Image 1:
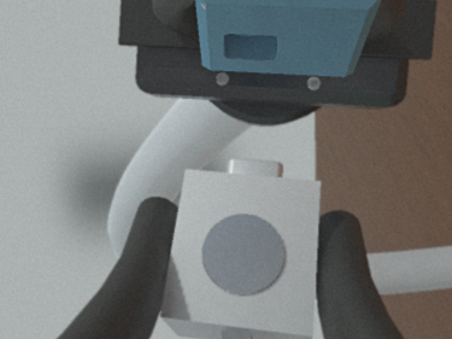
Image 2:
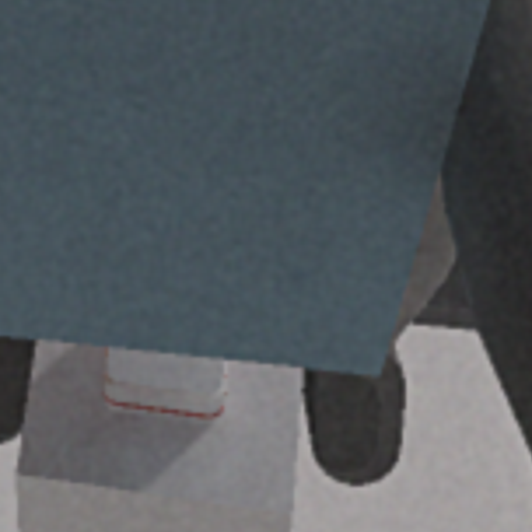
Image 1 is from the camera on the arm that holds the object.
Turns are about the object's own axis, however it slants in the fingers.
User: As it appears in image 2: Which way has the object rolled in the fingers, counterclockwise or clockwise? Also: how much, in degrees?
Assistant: clockwise, 3 degrees
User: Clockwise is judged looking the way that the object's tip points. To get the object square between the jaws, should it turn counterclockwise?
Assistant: no
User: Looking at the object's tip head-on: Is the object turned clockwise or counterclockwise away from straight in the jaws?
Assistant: clockwise
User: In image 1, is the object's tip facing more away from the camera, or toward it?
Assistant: away
